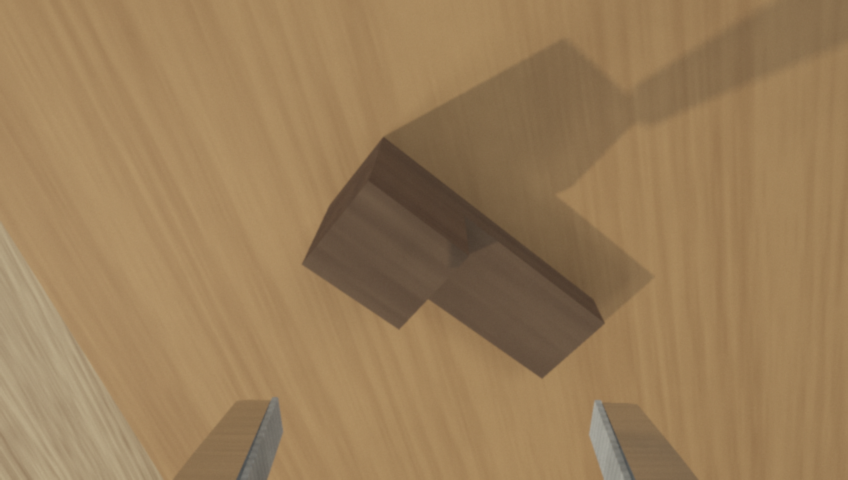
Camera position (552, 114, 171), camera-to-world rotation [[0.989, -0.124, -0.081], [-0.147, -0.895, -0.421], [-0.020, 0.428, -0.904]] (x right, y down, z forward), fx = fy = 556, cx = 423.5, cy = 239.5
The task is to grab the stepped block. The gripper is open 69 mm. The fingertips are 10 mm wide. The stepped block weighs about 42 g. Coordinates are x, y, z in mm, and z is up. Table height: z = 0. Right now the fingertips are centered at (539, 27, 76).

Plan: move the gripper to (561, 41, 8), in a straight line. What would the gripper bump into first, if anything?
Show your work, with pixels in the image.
Path of the gripper's tip: (435, 415) to (498, 222)
Height above the table: 76 mm to 8 mm
After 37 mm, a finger hits the stepped block at (345, 293).
Answer: The stepped block

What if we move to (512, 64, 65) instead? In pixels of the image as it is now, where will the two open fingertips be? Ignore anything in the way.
(129, 260) and (446, 261)

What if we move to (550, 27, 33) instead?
(355, 305) and (592, 306)

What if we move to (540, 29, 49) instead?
(307, 334) and (568, 336)
